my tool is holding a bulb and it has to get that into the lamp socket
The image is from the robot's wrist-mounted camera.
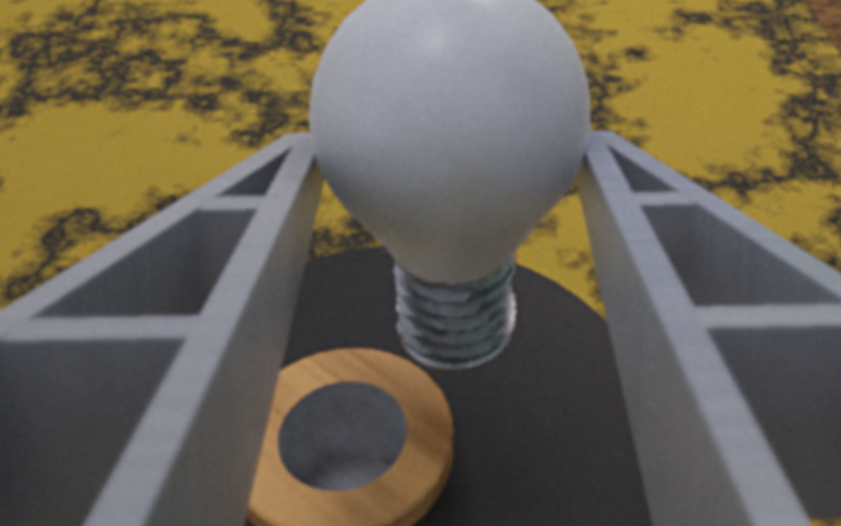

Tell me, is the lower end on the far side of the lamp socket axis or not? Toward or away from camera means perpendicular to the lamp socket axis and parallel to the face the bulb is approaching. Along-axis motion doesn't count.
yes

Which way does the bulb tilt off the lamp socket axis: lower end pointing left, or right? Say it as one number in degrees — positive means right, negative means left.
+1

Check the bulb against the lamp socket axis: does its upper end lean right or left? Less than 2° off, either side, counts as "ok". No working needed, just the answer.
ok
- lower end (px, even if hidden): (456, 328)
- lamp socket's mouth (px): (342, 433)
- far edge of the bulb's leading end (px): (452, 290)
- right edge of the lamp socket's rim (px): (407, 427)
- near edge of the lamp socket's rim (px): (341, 490)
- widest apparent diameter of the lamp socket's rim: 132 px
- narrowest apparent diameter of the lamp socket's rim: 107 px
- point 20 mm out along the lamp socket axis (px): (334, 331)
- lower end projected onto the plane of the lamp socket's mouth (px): (456, 378)
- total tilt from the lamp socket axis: 1°
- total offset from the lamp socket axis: 18 mm
